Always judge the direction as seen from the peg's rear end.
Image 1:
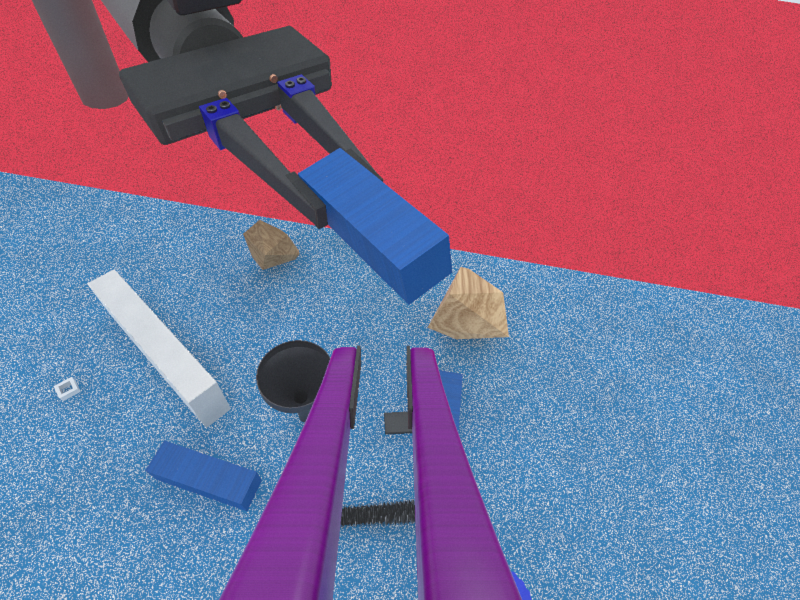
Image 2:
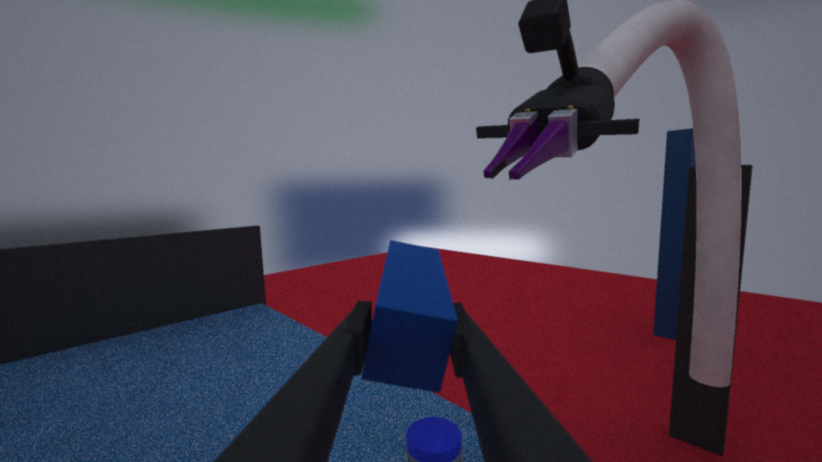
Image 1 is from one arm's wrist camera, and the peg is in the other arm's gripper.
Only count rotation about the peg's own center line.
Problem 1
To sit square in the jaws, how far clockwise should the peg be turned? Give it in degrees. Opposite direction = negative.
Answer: -10
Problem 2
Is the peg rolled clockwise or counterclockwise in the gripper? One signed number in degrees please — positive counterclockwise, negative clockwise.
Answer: -10
